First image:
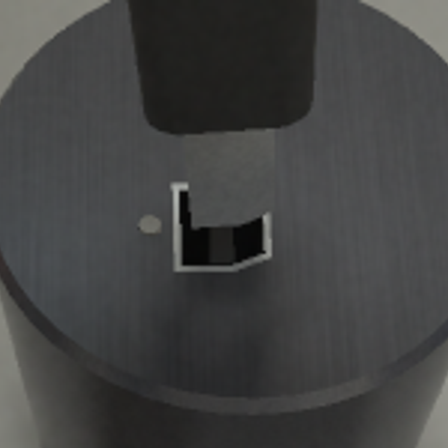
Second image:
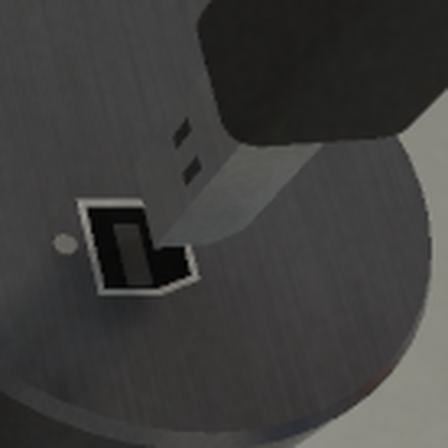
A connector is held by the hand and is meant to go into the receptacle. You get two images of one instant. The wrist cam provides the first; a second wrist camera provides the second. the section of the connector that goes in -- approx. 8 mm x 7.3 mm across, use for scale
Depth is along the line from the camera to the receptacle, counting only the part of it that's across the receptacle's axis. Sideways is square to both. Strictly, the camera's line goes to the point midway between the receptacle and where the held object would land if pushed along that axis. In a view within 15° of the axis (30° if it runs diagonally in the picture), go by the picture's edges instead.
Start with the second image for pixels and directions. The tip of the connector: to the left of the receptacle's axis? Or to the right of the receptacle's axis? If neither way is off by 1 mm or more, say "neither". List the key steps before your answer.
Tip at [187, 206], receptacle at [139, 247]
Gap along the axis ≈ 4.7 mm
Pushed straight in, it lands at [147, 248]
Its miss has a component of 7.5 px right
Scale that way ≈ 11.84 px/mm
Offset = 7.5 / 11.84 = 0.6 mm
Answer: neither
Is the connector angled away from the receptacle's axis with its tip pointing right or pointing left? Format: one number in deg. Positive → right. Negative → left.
3
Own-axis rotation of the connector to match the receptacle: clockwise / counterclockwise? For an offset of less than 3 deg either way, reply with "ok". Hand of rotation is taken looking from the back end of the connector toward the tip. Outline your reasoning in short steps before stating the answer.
Across its tip, its midline runs from [141, 209] to [233, 203]
Matched to the receptacle, that would run from [141, 209] to [233, 203]
So it's rolled about 0°
Answer: ok
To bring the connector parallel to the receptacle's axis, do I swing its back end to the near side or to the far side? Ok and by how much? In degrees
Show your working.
If it were straight, the connector would be seen about 53° from end-on
It's seen about 50° from end-on
Its back end leans 53 - 50 = 3° to the near side, so its tip points to the far side
Answer: 3 deg to the far side
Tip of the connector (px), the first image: [231, 189]
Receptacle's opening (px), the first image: [221, 227]
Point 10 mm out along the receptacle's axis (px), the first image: [226, 138]
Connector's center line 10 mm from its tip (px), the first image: [227, 92]
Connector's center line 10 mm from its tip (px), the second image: [276, 100]
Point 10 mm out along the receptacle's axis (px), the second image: [228, 150]
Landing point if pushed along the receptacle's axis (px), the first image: [229, 228]
